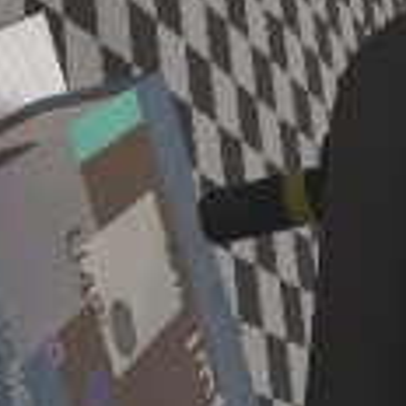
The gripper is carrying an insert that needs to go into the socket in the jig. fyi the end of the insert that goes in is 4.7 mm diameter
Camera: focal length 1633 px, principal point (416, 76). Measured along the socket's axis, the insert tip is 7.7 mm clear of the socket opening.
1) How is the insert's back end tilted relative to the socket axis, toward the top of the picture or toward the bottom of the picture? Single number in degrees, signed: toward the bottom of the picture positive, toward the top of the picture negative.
0
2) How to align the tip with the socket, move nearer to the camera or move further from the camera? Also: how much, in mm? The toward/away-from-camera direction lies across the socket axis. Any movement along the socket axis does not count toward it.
nearer, 4 mm
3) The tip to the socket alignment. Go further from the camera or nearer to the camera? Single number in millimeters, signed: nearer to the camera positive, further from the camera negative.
4
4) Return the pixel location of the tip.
(207, 219)
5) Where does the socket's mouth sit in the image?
(123, 328)
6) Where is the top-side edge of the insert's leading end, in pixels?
(203, 196)
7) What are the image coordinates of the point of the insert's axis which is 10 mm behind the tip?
(318, 194)
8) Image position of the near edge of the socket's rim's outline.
(111, 331)
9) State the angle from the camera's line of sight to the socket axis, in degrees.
67°
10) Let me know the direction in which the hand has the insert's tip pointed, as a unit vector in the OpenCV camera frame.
[-0.95, 0.23, 0.21]
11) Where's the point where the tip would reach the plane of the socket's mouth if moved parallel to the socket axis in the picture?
(123, 238)
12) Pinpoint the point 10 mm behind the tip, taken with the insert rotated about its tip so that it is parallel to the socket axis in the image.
(319, 195)
